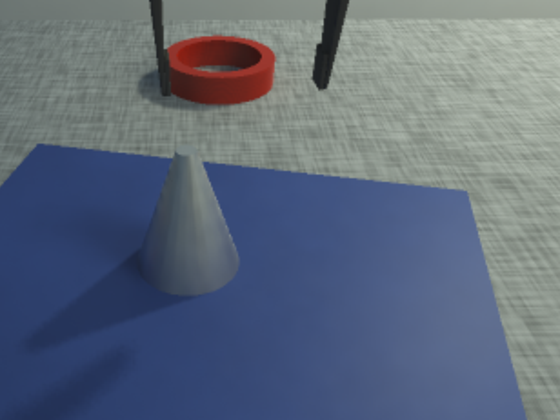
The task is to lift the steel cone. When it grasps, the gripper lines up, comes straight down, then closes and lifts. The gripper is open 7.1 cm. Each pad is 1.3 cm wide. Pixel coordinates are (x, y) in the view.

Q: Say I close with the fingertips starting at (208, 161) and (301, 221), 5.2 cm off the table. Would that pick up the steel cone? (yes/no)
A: no
